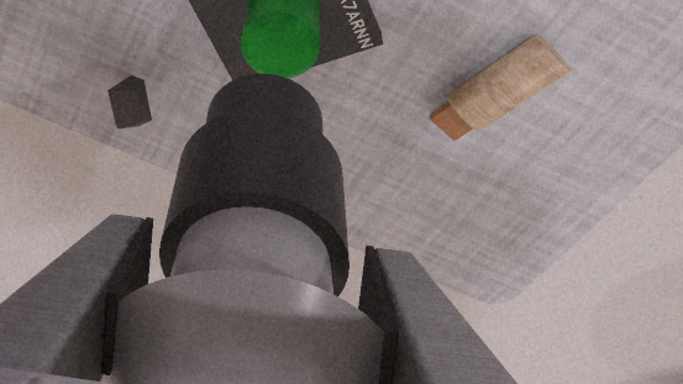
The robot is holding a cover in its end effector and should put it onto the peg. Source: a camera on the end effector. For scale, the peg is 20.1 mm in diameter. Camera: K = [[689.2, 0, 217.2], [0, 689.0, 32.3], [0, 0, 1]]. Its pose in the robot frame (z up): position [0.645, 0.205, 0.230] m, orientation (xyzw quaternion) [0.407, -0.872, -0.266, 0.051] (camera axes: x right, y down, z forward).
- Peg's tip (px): (279, 50)
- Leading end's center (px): (264, 121)
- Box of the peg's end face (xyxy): [247, 23, 311, 77]
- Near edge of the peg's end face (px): (282, 23)
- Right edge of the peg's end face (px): (311, 54)
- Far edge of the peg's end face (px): (276, 76)
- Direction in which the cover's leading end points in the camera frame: [0.11, -0.49, 0.86]
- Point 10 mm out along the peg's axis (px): (277, 72)
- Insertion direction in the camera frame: [0.13, -0.51, 0.85]
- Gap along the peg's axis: 29 mm
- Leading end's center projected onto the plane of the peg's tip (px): (272, 49)
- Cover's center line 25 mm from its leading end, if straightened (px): (255, 204)
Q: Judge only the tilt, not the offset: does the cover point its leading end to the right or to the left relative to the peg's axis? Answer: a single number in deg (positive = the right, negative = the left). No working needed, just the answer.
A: -1
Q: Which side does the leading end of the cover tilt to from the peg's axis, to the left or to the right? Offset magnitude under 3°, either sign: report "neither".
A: neither
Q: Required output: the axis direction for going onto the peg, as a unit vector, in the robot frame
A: [0.00, 0.00, -1.00]
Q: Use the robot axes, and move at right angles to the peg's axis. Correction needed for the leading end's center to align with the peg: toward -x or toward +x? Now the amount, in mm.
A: -x, 1 mm
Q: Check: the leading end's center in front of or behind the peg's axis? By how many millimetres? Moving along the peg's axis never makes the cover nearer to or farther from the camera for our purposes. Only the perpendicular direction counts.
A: 0 mm
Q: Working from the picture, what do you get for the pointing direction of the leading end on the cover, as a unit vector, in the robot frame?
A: [0.00, 0.03, -1.00]
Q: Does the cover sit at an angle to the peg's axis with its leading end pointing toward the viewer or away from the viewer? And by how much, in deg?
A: Away, 1°
